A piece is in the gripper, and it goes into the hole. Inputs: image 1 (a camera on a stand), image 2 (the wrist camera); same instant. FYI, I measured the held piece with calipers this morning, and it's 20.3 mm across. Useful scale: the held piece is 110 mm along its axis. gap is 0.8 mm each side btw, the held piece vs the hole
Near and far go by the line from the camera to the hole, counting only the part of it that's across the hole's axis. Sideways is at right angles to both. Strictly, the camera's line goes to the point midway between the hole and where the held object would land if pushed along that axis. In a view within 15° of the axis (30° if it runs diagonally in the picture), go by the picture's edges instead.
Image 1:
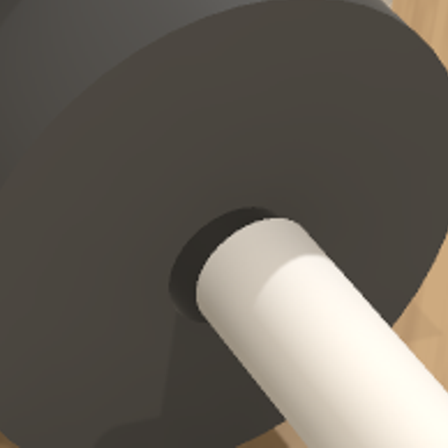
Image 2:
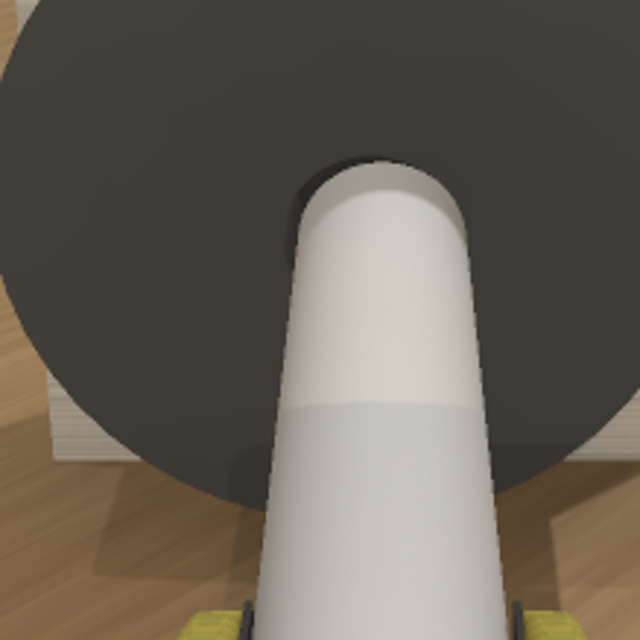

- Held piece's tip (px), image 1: (253, 272)
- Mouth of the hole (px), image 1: (230, 265)
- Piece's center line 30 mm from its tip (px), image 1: (362, 402)
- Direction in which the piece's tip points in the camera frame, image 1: [-0.39, -0.46, 0.80]
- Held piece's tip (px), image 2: (382, 240)
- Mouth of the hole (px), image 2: (371, 239)
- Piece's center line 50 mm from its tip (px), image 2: (381, 449)
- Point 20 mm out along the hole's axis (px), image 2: (366, 305)
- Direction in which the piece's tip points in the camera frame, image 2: [-0.02, -0.38, 0.93]
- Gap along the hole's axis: 3.9 mm
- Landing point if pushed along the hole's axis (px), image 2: (383, 228)
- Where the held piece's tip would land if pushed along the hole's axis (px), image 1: (240, 256)

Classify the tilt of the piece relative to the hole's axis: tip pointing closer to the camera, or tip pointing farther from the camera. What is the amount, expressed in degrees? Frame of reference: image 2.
Closer, 1.4 deg

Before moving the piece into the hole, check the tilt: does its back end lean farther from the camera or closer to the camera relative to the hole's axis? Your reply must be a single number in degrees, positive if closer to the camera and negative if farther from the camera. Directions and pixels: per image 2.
-1.4

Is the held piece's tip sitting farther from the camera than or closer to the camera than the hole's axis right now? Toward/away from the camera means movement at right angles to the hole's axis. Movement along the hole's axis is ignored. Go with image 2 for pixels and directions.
Closer

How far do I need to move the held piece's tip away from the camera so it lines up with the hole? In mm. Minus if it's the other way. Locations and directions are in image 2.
1.5

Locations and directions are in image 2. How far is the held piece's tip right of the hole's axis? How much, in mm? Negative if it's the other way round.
1.4

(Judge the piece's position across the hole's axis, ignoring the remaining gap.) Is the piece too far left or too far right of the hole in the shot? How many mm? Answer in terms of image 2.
Right, 1.4 mm

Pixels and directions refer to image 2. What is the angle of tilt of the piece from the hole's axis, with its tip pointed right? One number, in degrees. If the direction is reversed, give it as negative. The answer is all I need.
-1.3
